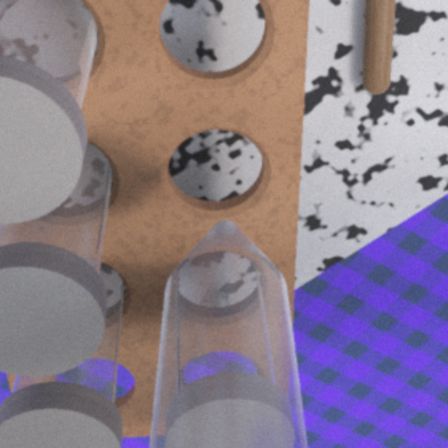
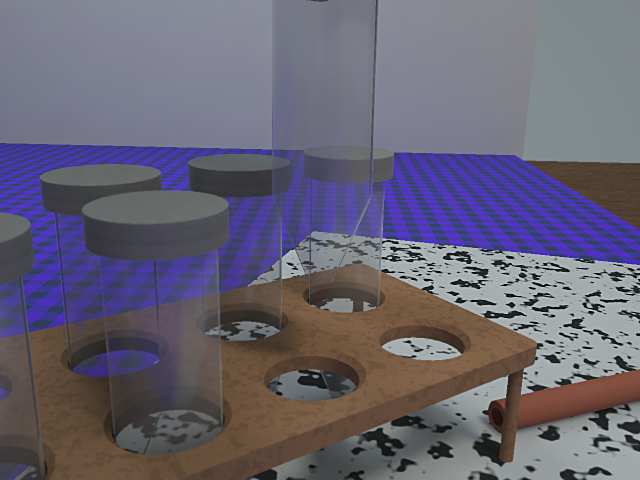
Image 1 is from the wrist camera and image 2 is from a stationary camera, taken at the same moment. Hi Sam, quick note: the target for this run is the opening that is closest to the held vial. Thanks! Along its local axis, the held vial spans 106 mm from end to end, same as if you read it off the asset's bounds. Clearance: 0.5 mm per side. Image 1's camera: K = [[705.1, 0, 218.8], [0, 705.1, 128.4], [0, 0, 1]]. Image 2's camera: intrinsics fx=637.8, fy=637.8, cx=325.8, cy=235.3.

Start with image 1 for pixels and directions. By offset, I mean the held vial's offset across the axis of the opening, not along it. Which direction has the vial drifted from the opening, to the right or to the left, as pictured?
It has drifted to the right.
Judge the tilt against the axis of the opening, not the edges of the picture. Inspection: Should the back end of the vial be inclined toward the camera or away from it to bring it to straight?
The back end should be inclined 2° away from the camera.
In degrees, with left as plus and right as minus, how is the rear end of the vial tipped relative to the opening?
+3°
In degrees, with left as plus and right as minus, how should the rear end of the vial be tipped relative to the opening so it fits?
-3°
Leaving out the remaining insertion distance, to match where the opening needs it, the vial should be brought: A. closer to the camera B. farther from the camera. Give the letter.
B
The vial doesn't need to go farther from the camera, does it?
Yes, it does.
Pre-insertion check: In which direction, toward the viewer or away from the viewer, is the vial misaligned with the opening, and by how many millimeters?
Toward the viewer, 1.8 mm
